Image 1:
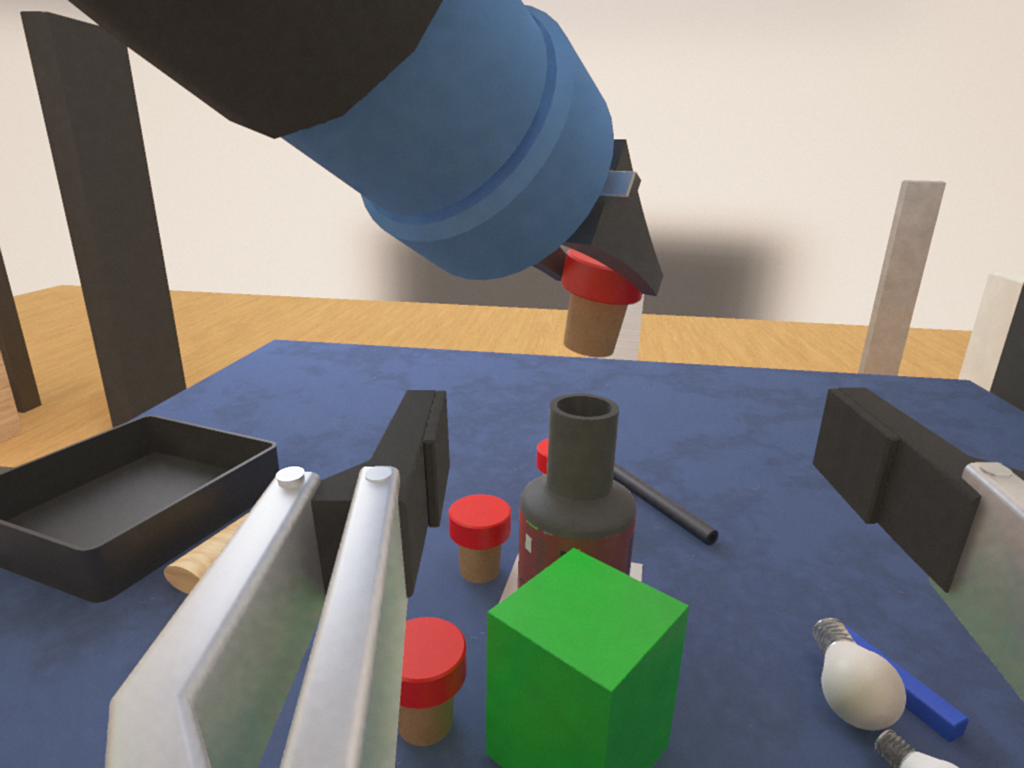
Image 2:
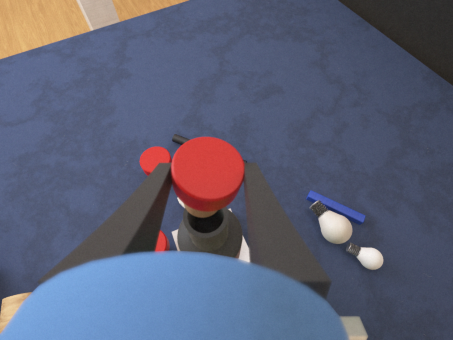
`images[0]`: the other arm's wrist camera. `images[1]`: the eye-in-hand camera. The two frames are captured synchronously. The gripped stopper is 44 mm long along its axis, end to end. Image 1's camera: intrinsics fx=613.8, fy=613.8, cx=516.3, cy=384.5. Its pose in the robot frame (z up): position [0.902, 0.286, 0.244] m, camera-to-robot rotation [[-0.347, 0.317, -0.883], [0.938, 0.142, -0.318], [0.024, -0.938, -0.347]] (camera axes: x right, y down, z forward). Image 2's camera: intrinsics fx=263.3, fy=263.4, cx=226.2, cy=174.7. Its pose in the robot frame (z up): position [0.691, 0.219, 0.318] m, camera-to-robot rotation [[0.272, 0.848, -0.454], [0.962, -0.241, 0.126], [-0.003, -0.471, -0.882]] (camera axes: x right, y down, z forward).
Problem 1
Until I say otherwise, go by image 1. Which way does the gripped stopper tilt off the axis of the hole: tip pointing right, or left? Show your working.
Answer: Tip at (588, 346)
30 mm back along its center line: (601, 287)
If it were straight, that would be at (592, 284)
The difference has a component of 9.4 px right
At about 2.17 px/mm, that's 9.4 / 2.17 = 4.3 mm
Its top leans asin(4.3 / 30) = 8° that way, so its tip points left
Final answer: left
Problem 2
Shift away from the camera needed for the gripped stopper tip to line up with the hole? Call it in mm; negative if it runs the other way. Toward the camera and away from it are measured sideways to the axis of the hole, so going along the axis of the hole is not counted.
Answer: 0.1
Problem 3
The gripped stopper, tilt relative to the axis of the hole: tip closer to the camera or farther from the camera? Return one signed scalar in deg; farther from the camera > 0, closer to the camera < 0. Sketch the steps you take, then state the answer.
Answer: If it were straight, the gripped stopper would be seen about 74° from end-on
It's seen about 69° from end-on
Its top leans 74 - 69 = 5° closer to the camera, so its tip points farther from the camera
Final answer: 5
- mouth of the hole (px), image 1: (584, 405)
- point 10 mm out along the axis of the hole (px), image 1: (585, 387)
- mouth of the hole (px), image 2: (205, 215)
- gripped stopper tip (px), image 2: (202, 199)
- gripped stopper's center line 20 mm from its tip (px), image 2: (205, 186)
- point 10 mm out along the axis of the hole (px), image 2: (204, 210)
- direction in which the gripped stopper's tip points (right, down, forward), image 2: [-0.16, 0.46, 0.87]
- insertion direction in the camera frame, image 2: [0.00, 0.47, 0.88]
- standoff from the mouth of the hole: 31.0 mm
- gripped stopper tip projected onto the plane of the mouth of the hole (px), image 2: (205, 215)
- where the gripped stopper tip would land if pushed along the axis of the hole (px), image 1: (584, 406)
